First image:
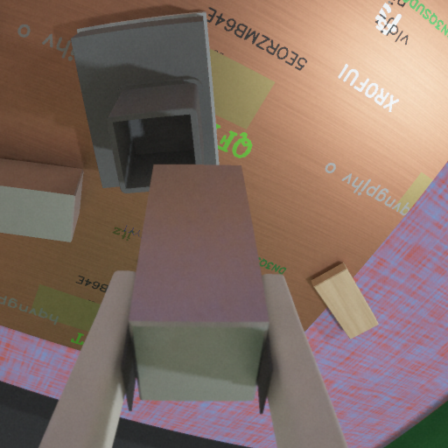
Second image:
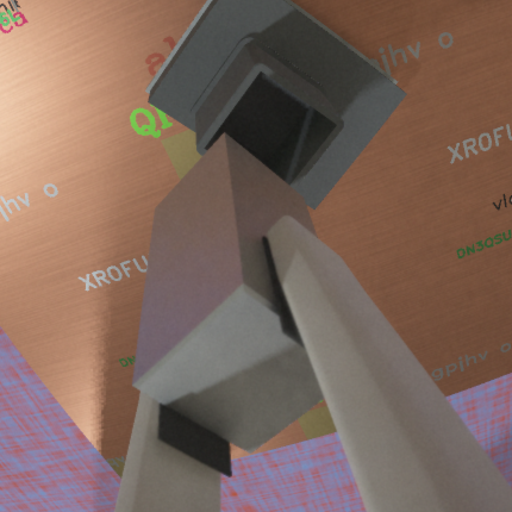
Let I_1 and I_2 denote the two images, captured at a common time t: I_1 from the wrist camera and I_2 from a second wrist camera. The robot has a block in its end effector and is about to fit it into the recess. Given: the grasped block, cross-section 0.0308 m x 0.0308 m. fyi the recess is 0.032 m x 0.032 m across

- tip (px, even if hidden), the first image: (197, 200)
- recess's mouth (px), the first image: (156, 153)
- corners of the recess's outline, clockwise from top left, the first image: (112, 122), (190, 114), (197, 182), (125, 188)
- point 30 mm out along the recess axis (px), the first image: (148, 188)
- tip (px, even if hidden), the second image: (229, 201)
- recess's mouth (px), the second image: (271, 136)
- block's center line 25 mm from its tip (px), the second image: (233, 244)
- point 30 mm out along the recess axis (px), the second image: (284, 170)
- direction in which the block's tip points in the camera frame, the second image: [0.02, -0.42, 0.91]
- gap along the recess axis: 29.5 mm
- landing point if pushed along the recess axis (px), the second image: (223, 164)
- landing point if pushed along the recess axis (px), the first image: (198, 165)
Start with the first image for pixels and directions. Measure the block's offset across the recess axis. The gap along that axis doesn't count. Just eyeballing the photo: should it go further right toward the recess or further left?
It should go further left.
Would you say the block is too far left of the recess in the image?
No
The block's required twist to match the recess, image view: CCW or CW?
CCW
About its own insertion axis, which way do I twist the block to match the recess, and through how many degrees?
Counterclockwise, through 6 degrees.
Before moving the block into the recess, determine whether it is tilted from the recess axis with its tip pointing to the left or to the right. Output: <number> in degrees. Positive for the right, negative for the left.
-1
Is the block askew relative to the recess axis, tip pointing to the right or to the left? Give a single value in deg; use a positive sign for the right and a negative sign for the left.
-1
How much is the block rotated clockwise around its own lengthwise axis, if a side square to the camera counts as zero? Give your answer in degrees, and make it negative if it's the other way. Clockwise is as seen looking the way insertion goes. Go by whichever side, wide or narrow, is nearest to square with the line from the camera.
1
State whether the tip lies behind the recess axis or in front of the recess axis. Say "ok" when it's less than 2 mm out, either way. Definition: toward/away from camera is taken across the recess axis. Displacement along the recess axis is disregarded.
behind
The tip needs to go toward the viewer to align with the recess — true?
yes
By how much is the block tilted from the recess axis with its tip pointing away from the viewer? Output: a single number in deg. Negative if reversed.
0
